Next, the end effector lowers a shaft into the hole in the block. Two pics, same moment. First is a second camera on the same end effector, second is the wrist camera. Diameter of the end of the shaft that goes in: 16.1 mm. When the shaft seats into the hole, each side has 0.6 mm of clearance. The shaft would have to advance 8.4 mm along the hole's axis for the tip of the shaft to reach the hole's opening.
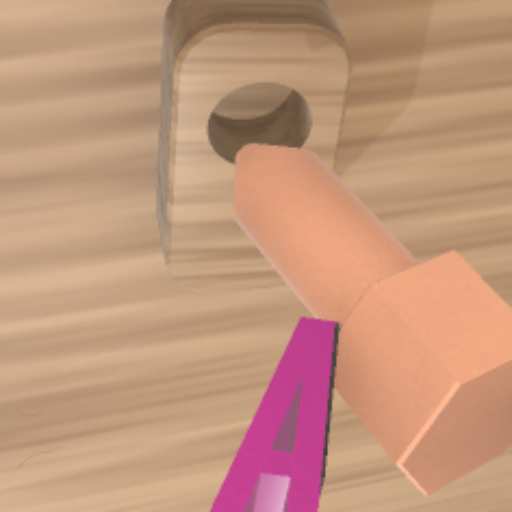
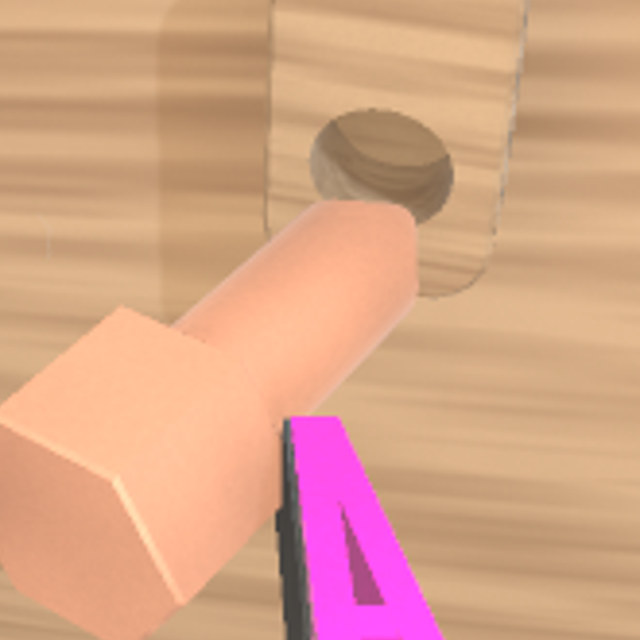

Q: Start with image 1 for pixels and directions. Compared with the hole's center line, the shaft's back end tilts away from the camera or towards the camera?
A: away
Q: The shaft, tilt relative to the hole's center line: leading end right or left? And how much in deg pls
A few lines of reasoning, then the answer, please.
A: Leading end at (248, 155)
50 mm back along its center line: (438, 371)
If it were straight, that would be at (315, 400)
The difference has a component of 128.5 px right
At about 7.77 px/mm, that's 128.5 / 7.77 = 16.5 mm
Its back end leans asin(16.5 / 50) = 19° that way, so its leading end points left
Final answer: left, 19°
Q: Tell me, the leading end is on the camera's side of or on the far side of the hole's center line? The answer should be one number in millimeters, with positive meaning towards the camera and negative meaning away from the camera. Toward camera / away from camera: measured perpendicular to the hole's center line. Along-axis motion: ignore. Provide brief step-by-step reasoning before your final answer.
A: Image 1: leading end at (248, 155), hole at (260, 126)
Image 2: leading end at (398, 221), hole at (380, 170)
Let g be the gap along the axis, d the offset away from image 1's camera, and s the offset to the right in image 1
s ≈ -3.2 mm
In image 1 it looks 3.8 mm out along the axis: 0.62 g + 0.79 d + 0.01 s = 3.8
In image 2 it looks 4.9 mm out along the axis: 0.59 g - 0.72 d + 0.37 s = 4.9
Solving: g = 8.3 mm, d = -1.7 mm
Final answer: 1.7
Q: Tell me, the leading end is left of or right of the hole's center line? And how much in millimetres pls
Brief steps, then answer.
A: Leading end at (248, 155), hole at (260, 126)
Gap along the axis ≈ 8.4 mm
Pushed straight in, it lands at (239, 123)
Its miss has a component of 19.7 px left
Scale that way ≈ 6.21 px/mm
Offset = 19.7 / 6.21 = 3.2 mm
Final answer: left, 3.2 mm
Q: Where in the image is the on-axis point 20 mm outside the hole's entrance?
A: (284, 205)
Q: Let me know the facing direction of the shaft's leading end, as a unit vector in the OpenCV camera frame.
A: [-0.60, -0.61, 0.52]
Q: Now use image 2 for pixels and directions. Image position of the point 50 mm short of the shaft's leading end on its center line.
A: (125, 479)
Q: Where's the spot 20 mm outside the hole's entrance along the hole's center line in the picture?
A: (348, 275)
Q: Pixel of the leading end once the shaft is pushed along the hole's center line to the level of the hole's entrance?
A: (410, 179)
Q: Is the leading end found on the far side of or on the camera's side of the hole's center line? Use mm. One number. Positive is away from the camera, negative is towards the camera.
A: 0.0
